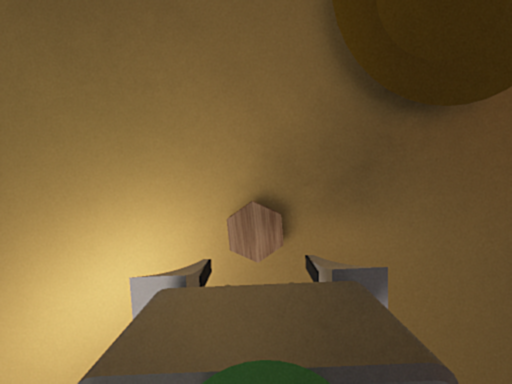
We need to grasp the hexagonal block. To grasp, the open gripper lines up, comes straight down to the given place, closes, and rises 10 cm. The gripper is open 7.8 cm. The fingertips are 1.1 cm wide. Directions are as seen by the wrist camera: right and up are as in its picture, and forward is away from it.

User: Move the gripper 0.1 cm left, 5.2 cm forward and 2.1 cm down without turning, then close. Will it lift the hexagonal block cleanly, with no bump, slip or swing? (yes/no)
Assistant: no

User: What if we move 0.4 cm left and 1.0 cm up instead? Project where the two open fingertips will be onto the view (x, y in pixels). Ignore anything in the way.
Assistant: (206, 253) and (300, 249)

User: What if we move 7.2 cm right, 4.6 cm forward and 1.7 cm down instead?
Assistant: (288, 264) and (361, 261)

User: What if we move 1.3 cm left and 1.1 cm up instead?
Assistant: (195, 252) and (289, 248)

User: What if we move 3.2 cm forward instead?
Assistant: (219, 253) and (297, 249)

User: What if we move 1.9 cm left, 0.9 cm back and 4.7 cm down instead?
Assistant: (185, 329) and (283, 325)

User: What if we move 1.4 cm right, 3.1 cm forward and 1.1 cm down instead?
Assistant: (233, 264) and (311, 260)

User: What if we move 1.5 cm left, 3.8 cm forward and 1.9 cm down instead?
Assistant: (205, 269) and (281, 266)
